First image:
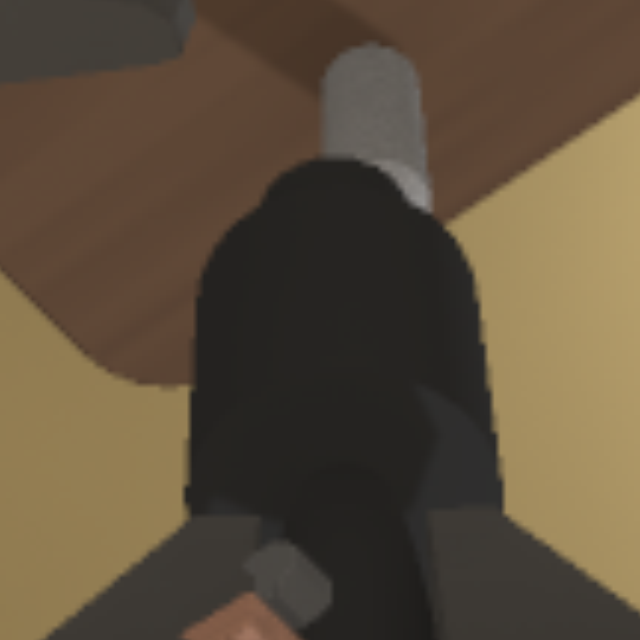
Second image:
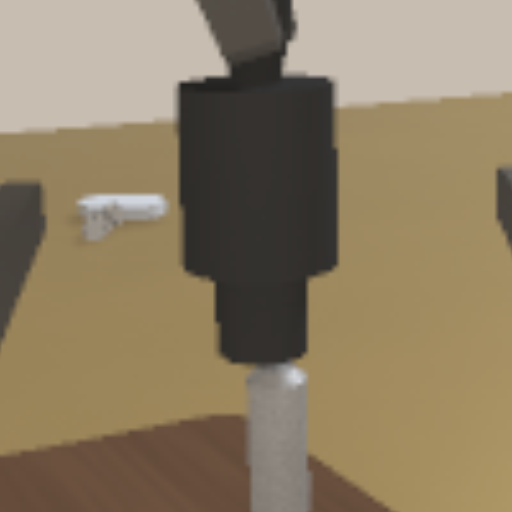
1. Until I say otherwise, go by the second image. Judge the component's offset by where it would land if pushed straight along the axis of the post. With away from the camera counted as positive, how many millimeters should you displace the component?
3.5 mm
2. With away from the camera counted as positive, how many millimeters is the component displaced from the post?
-3.5 mm
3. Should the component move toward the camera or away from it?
away
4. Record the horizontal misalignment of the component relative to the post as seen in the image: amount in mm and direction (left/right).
2.0 mm left
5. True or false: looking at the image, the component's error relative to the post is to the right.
False
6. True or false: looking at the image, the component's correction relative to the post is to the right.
True
